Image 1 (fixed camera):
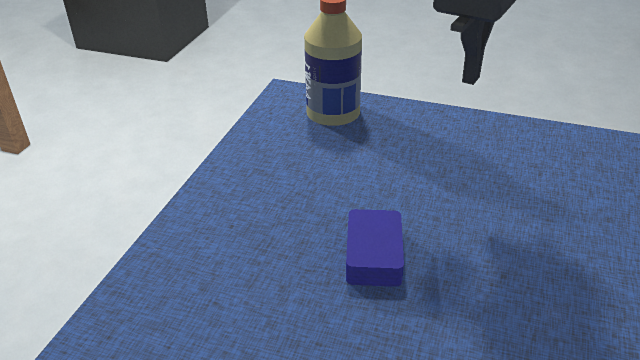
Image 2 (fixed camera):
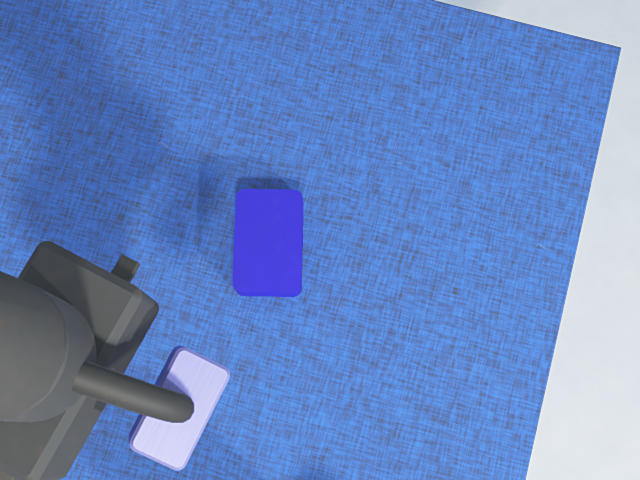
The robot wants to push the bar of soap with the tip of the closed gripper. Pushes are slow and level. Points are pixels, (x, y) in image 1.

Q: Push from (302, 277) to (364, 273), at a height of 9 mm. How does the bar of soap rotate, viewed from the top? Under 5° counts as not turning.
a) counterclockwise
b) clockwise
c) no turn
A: a
